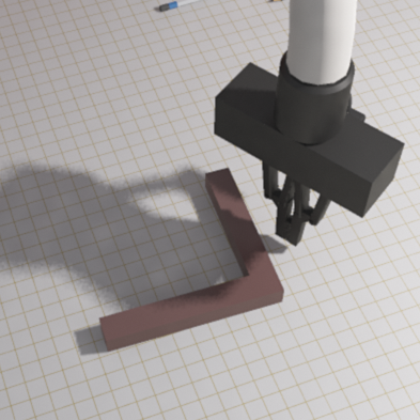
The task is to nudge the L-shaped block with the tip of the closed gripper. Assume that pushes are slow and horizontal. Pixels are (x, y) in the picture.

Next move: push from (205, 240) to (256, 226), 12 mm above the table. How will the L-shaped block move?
It slides, and turns clockwise by about 10° (seen from above).
